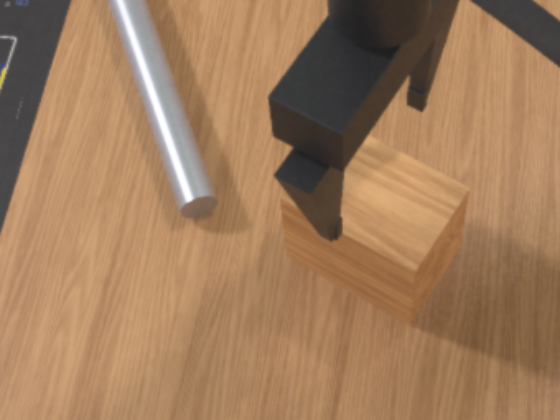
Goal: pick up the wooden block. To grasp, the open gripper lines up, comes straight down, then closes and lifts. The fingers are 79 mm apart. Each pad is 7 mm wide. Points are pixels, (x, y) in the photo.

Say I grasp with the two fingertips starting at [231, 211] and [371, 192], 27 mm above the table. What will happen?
A finger hits the wooden block on the way in.
